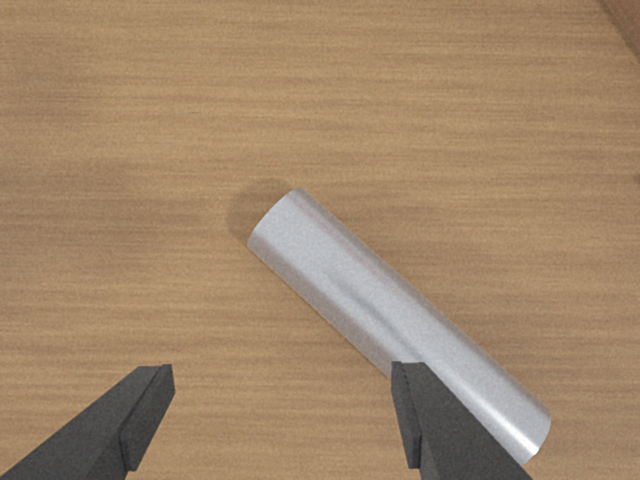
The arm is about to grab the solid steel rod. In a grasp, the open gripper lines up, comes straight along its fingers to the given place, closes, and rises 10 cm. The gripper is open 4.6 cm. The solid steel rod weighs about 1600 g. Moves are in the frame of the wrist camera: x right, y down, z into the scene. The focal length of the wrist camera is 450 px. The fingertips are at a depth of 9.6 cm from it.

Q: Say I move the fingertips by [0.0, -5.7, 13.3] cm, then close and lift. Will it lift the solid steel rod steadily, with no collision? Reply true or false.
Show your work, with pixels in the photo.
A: Open fingertips: [258, 185] and [349, 184]
Their height above the table: 2.2 cm
Way in: clear.
The fingers overlap it by 2.1 cm from their tips.
They meet a corner or a slope.
That's too steep for friction to hold.
Answer: false

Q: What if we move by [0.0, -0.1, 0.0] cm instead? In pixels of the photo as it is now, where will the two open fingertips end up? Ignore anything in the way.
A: [173, 375] and [391, 372]

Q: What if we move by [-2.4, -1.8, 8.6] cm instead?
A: [185, 268] and [298, 266]

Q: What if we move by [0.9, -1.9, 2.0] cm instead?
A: [234, 282] and [413, 279]

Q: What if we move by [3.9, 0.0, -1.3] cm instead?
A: [363, 399] and [616, 396]

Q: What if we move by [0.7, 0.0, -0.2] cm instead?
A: [204, 381] and [427, 378]

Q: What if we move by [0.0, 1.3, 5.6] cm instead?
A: [228, 365] and [364, 363]
